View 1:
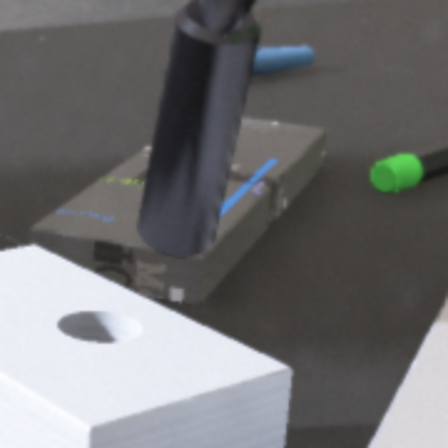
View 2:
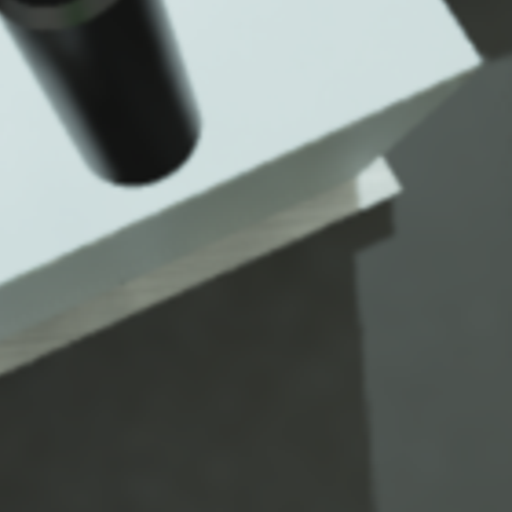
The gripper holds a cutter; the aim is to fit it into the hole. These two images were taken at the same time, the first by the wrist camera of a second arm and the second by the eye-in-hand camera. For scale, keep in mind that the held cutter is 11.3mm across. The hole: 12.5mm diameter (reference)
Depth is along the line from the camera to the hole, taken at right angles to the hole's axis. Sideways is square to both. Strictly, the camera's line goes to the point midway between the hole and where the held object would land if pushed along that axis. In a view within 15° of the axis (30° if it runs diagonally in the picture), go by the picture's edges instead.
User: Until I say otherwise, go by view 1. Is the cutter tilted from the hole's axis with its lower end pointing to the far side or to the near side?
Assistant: far side
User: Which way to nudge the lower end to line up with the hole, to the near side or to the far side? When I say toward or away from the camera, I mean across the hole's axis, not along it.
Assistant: near side
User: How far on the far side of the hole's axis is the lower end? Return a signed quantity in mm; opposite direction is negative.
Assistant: +2
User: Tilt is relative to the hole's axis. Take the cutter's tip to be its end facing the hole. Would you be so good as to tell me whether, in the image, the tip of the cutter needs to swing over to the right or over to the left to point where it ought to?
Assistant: It needs to swing 5° over to the right.
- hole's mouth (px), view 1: [99, 326]
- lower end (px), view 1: [174, 237]
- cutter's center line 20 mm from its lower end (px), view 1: [198, 122]
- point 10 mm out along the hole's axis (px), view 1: [103, 261]
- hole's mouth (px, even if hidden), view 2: [115, 92]
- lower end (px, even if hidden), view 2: [140, 134]
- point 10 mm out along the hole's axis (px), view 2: [136, 51]
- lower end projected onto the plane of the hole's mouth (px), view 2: [110, 183]
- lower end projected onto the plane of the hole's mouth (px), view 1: [168, 326]
